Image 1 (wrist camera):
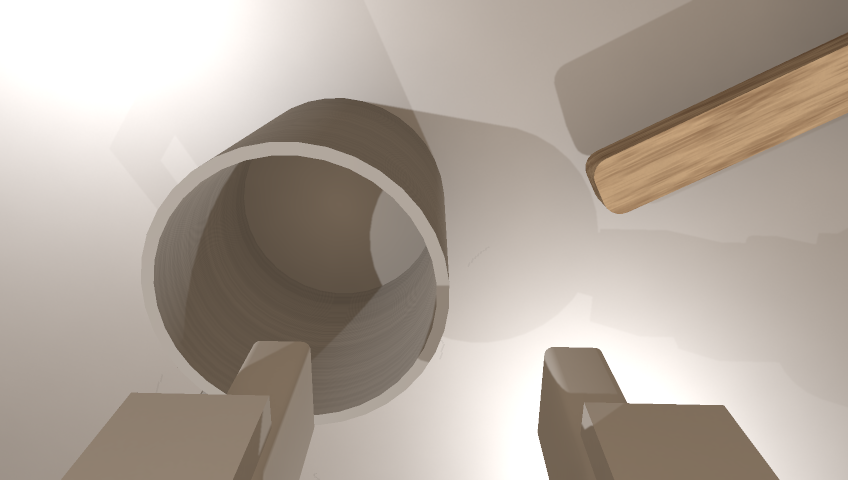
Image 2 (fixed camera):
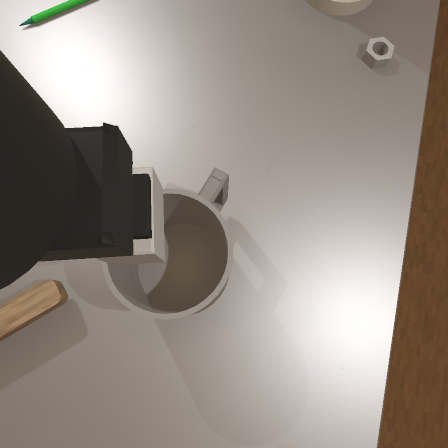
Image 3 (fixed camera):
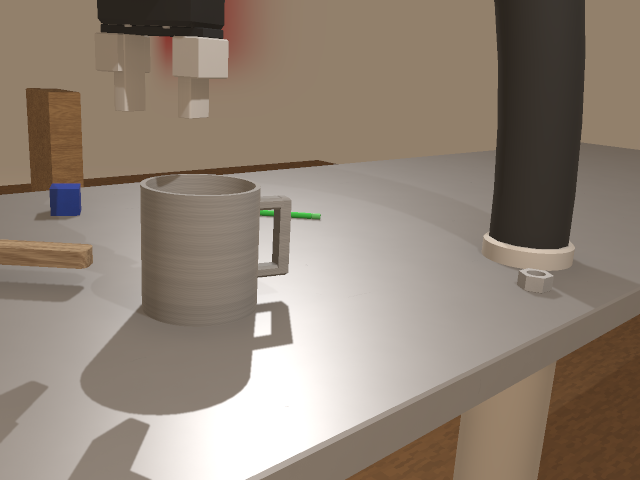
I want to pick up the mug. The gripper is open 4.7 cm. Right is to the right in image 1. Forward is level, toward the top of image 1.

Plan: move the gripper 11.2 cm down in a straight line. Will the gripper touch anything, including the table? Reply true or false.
true
